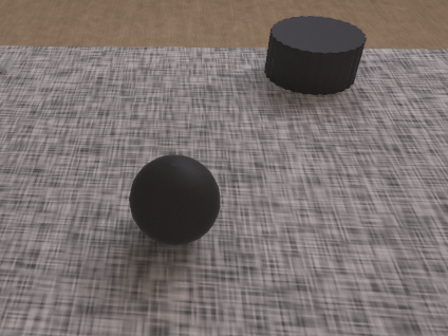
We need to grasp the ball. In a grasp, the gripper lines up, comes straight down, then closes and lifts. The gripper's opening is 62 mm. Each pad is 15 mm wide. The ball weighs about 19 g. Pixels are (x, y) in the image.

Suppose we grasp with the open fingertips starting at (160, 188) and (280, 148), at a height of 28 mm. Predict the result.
A finger hits the ball on the way in.
